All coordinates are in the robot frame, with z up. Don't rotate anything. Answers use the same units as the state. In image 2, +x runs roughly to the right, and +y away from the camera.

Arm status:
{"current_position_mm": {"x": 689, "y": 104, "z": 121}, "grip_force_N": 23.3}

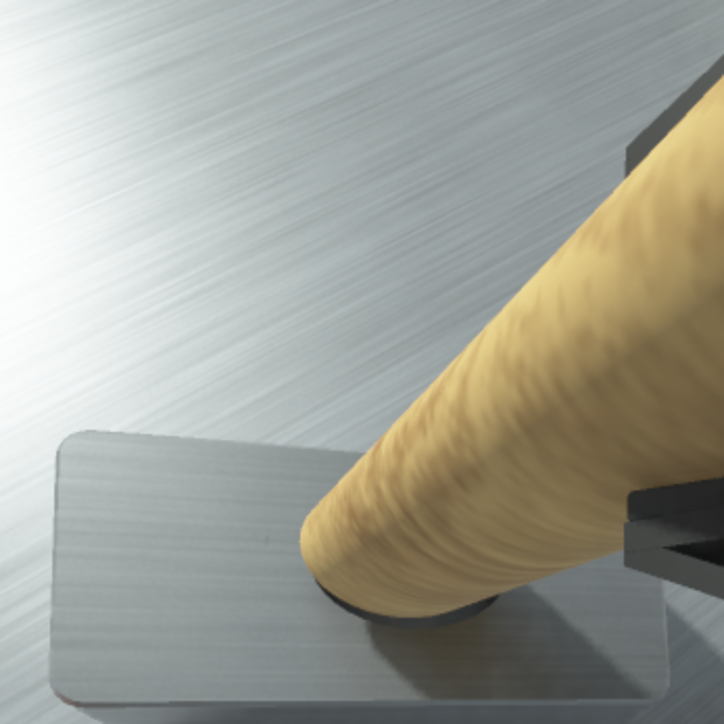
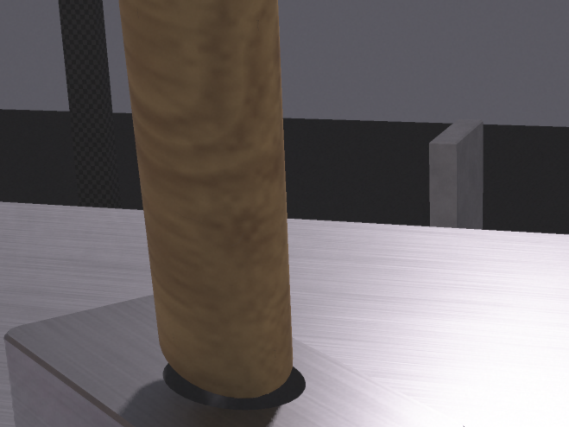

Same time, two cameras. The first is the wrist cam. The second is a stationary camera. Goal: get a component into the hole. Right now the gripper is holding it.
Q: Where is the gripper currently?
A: {"x": 689, "y": 104, "z": 121}
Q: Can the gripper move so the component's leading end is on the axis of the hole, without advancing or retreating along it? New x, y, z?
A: {"x": 690, "y": 102, "z": 121}
